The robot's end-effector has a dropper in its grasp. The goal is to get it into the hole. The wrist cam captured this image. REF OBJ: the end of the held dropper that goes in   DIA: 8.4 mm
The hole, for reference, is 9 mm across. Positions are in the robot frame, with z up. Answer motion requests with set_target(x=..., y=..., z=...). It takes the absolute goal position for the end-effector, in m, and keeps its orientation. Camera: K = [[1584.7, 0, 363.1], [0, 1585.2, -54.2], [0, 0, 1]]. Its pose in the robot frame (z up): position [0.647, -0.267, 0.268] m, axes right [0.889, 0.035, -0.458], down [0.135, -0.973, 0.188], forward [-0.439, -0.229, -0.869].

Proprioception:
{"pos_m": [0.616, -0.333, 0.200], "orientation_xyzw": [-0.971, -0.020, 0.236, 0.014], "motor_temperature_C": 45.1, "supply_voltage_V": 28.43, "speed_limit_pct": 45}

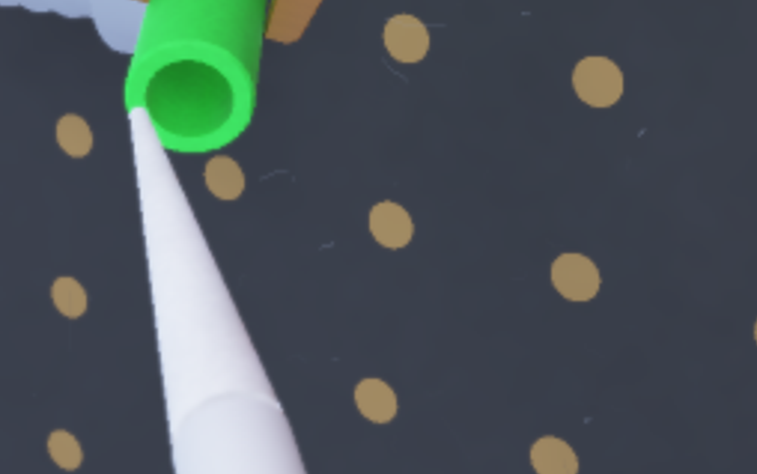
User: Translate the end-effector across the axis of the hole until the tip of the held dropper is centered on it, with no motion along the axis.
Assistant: set_target(x=0.620, y=-0.333, z=0.198)
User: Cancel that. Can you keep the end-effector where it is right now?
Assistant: set_target(x=0.616, y=-0.333, z=0.200)
